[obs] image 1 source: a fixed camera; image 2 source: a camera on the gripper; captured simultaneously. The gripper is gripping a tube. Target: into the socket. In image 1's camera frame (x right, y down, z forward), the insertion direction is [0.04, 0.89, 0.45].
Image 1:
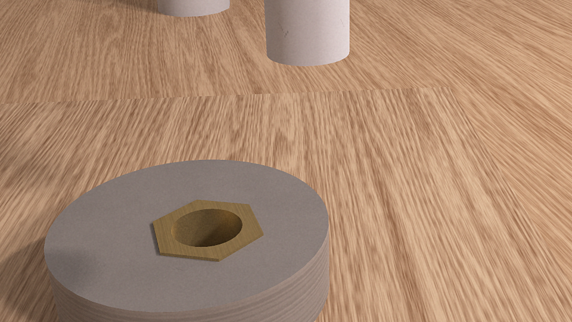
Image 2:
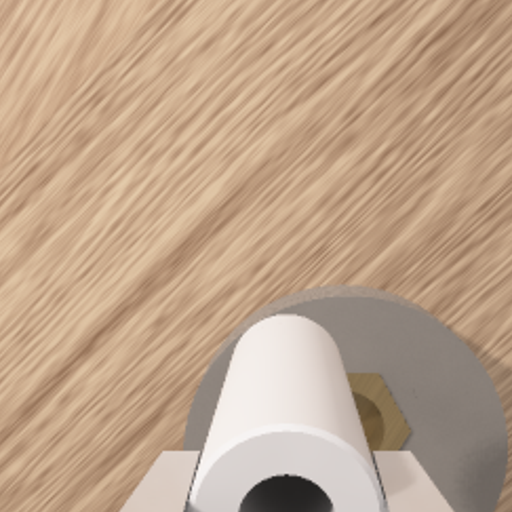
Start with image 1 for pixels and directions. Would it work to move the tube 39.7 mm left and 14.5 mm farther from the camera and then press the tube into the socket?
Yes. It's already straight, so go ahead.
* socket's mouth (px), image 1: (206, 227)
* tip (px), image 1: (307, 52)
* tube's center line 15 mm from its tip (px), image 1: (306, 6)
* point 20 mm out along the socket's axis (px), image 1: (202, 181)
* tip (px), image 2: (286, 369)
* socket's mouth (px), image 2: (343, 430)
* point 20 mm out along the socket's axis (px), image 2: (347, 449)
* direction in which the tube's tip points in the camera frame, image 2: [0.00, -0.23, 0.97]
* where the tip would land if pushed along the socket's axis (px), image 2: (286, 320)
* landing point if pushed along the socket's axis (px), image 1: (312, 240)

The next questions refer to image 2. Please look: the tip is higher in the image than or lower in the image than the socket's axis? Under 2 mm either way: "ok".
higher
